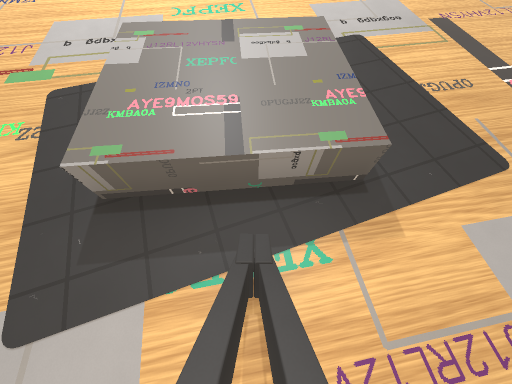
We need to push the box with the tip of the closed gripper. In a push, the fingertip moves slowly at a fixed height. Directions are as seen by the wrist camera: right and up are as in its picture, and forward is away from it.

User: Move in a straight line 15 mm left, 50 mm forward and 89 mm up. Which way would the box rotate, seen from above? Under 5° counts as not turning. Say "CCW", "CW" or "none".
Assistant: none

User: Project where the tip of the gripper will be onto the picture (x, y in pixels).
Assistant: (236, 130)

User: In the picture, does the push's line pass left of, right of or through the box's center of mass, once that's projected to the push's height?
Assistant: Through it
